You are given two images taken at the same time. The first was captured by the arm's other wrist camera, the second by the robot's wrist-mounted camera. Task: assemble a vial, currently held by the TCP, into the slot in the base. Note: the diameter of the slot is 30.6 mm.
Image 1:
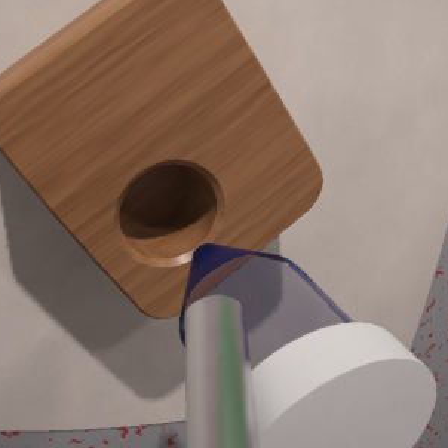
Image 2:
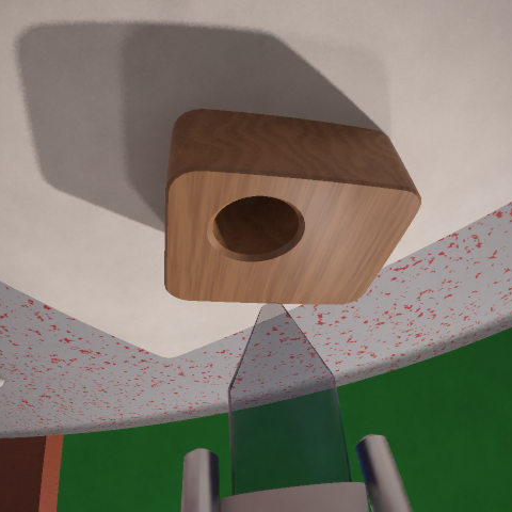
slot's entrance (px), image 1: (171, 215)
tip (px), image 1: (206, 256)
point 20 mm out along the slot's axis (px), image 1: (195, 243)
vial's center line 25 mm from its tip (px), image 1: (245, 311)
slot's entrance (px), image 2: (256, 231)
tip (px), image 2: (272, 309)
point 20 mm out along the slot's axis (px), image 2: (261, 278)
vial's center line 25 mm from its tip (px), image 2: (281, 385)
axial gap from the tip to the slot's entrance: 31.4 mm
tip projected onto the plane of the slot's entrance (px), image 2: (262, 231)
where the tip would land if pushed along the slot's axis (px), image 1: (166, 210)

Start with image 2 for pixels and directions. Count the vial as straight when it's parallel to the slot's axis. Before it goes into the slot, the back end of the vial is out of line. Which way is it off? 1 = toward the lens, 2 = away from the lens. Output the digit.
1

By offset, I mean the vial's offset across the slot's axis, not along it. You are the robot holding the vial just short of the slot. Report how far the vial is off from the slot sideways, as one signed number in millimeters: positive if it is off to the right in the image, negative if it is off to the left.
+2.2 mm

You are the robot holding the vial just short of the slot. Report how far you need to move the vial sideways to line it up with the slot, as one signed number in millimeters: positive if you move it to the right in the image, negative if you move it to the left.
-2.2 mm

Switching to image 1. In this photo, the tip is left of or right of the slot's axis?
left

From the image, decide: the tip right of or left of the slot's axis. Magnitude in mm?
1.4 mm left
